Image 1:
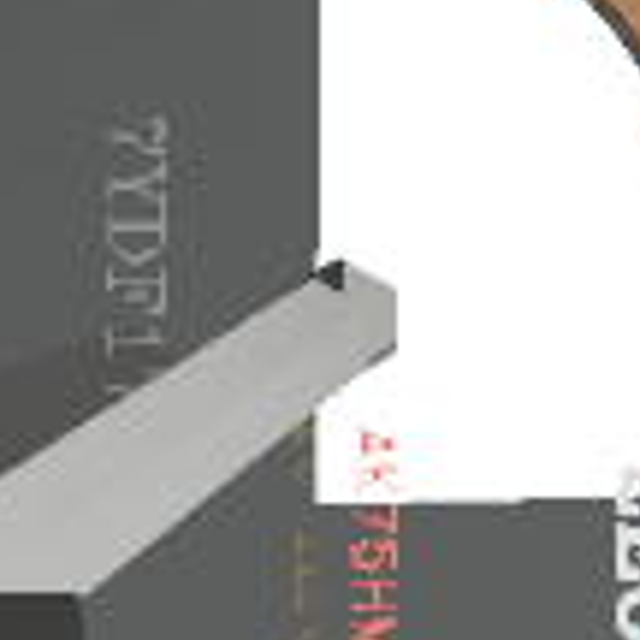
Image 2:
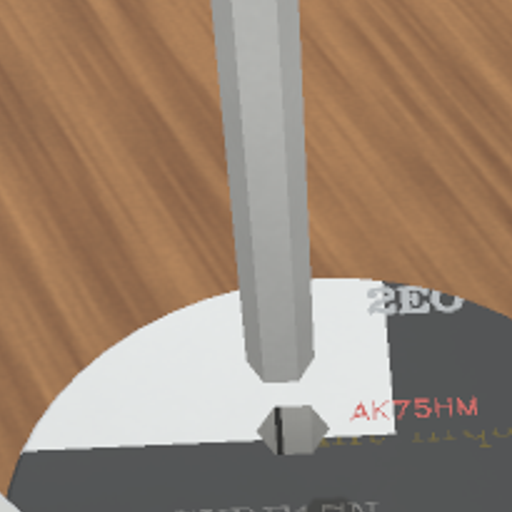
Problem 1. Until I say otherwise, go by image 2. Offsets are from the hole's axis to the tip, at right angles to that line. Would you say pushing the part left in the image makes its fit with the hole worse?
Yes
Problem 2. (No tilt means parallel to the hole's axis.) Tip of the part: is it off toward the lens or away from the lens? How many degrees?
Away from the lens, 4°
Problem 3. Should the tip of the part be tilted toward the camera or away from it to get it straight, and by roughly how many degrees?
Toward the camera, 4°
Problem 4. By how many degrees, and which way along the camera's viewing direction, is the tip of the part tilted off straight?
4° away from the camera
